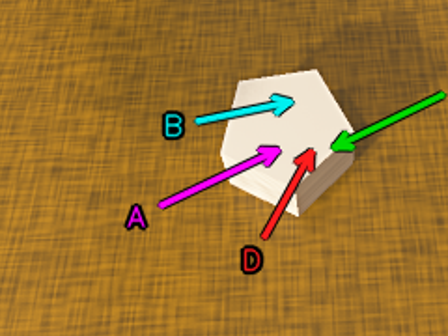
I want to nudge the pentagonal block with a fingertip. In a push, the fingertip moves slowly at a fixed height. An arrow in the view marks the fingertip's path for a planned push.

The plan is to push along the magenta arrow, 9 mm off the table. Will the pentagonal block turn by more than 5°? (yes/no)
no
